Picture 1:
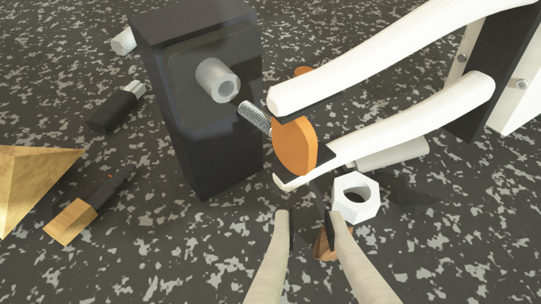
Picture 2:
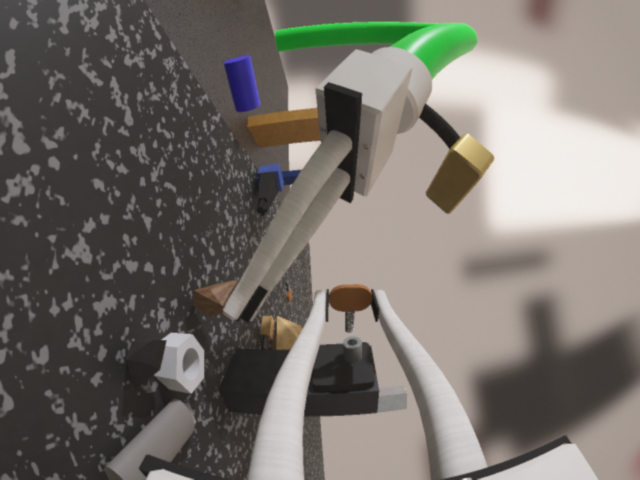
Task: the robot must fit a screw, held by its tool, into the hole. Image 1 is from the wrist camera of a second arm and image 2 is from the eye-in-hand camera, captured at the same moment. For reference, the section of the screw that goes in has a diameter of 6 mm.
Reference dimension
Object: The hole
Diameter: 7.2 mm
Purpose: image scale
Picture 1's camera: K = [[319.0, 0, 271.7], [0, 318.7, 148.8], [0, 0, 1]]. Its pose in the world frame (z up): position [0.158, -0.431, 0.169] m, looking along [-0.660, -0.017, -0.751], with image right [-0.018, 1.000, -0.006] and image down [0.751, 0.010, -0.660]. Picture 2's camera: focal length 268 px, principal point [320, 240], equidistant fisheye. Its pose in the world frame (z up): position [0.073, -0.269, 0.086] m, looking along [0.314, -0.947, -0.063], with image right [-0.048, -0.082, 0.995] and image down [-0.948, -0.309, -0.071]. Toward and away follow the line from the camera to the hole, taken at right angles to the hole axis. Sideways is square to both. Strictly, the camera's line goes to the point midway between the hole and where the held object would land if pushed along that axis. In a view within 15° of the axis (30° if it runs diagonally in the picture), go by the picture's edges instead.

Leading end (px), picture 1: [243, 107]
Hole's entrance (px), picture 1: [226, 88]
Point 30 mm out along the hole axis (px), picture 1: [271, 134]
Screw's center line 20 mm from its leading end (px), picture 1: [280, 134]
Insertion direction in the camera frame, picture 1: [-0.58, -0.61, 0.54]
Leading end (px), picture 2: [349, 330]
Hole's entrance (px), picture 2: [352, 342]
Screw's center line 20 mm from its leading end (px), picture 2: [350, 306]
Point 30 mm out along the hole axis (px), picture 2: [351, 305]
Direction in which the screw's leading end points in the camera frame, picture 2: [0.03, 0.91, 0.42]
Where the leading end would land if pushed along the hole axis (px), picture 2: [349, 343]
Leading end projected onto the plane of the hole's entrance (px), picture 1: [228, 91]
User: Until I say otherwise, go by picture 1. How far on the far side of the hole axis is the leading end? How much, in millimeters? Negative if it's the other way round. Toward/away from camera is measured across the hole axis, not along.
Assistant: 1.9
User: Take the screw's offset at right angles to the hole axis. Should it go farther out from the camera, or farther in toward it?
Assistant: Farther in toward the camera, 1.9 mm.
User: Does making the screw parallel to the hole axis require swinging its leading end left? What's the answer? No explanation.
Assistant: No
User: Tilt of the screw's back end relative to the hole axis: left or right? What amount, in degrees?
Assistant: 7° right
